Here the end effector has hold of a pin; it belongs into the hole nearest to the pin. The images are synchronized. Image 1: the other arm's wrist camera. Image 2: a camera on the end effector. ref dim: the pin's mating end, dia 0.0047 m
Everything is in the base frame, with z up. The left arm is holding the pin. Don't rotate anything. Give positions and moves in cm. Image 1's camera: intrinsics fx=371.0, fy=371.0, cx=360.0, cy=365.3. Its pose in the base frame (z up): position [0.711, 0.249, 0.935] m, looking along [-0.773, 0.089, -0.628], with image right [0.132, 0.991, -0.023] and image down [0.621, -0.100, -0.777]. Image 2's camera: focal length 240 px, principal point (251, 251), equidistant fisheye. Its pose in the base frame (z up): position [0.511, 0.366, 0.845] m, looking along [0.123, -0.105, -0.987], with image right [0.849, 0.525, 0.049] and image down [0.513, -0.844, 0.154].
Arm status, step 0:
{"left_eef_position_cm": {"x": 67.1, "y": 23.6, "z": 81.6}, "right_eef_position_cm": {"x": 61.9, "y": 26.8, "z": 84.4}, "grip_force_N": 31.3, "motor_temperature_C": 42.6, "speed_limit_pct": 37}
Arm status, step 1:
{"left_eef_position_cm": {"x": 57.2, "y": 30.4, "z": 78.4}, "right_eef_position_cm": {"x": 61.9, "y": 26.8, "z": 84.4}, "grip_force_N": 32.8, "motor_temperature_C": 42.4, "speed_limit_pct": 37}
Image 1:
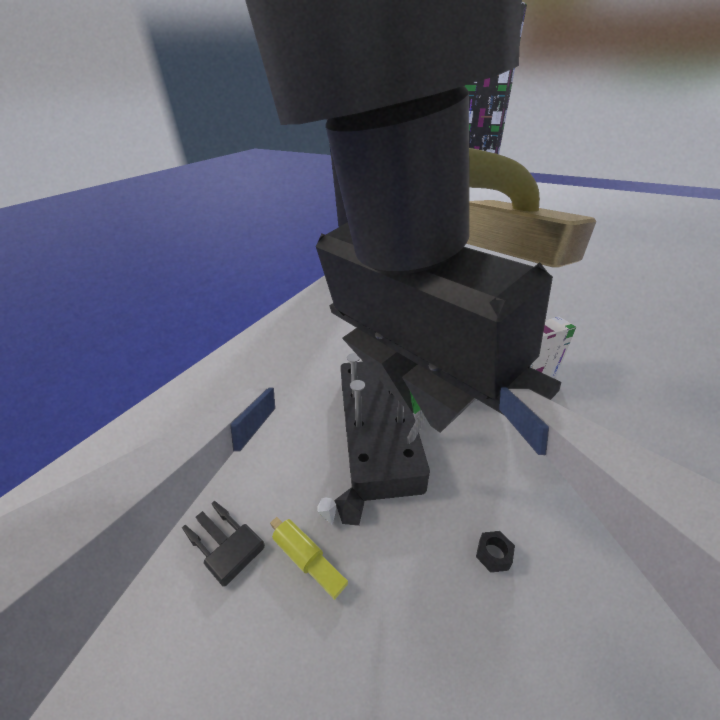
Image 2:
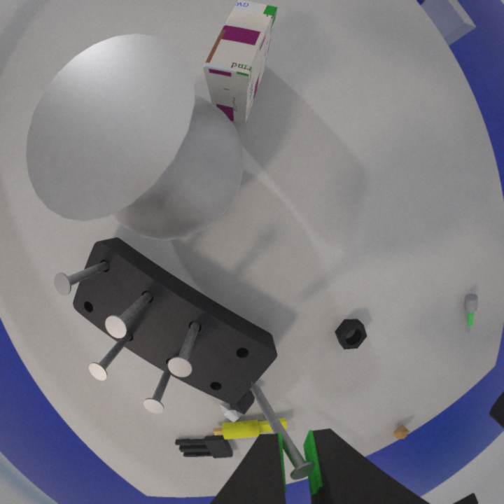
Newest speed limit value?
37%

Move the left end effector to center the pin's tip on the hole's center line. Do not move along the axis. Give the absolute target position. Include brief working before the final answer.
Now at {"x": 57.2, "y": 30.4, "z": 78.4}
Move by {"x": -0.7, "y": 0.3, "z": 0.0}
x: 57.2 - 0.7 = 56.5
y: 30.4 + 0.3 = 30.7
z: 78.4 + 0.0 = 78.4
Answer: {"x": 56.5, "y": 30.7, "z": 78.4}

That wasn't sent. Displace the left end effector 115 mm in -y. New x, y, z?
{"x": 57.2, "y": 18.9, "z": 78.4}

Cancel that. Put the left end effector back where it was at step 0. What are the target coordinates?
{"x": 67.1, "y": 23.6, "z": 81.6}
